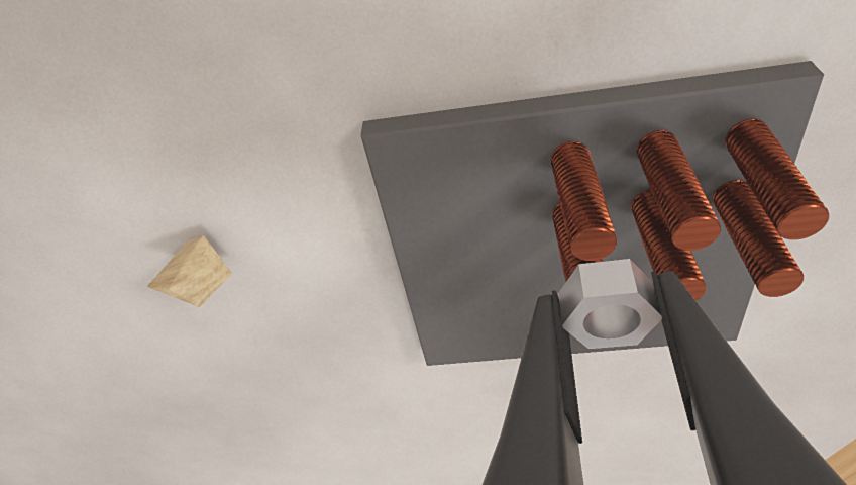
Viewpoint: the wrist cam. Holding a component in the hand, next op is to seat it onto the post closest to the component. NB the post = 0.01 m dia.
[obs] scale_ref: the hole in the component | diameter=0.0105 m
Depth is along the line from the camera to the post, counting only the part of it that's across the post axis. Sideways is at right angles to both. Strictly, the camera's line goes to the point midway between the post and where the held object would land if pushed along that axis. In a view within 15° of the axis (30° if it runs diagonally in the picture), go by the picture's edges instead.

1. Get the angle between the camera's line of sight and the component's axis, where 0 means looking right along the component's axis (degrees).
50
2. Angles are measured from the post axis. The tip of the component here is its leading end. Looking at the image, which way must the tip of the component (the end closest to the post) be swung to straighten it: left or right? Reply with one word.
left
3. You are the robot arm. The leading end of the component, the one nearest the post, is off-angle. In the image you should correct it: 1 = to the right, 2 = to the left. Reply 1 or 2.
2
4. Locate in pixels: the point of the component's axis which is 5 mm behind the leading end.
[608, 307]
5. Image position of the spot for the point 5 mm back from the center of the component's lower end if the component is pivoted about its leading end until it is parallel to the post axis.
[610, 307]
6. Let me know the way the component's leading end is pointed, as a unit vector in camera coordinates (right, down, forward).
[0.07, -0.71, 0.70]
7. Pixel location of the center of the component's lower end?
[605, 287]
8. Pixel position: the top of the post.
[594, 245]
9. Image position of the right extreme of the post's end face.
[616, 240]
